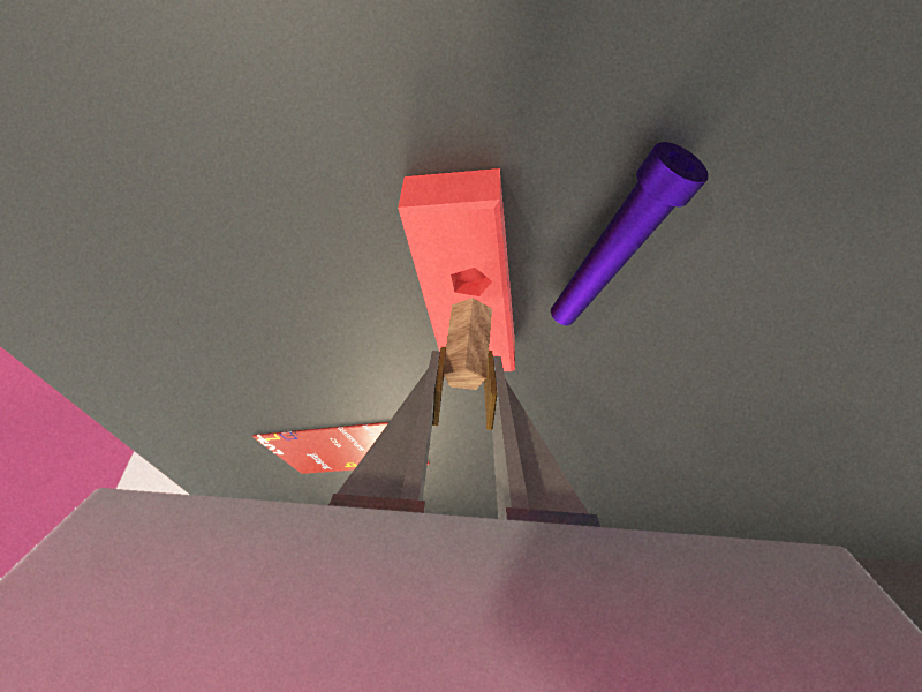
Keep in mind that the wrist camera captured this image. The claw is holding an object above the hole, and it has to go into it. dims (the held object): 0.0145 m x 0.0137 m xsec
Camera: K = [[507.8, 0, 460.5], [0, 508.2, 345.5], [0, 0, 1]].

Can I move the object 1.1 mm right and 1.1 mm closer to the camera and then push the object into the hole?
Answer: No. That move goes the wrong way. Swing the object's back end 2° right and 4° closer to the camera, pivoting on its tip. Twist it 8° clockwise, as seen from its back end. Move the object 1.1 mm left and 1.1 mm closer to the camera. Then push it straight in.
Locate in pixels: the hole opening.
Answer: (470, 282)
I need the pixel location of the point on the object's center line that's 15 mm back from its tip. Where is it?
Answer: (467, 344)
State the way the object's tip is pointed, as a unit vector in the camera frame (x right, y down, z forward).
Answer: [0.10, -0.84, 0.54]
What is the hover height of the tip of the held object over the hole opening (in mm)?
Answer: 12.2
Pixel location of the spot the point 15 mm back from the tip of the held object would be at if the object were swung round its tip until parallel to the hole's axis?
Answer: (469, 343)
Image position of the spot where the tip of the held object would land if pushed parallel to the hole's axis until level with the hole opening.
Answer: (473, 285)
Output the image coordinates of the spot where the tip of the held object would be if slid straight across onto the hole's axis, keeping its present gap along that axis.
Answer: (468, 307)
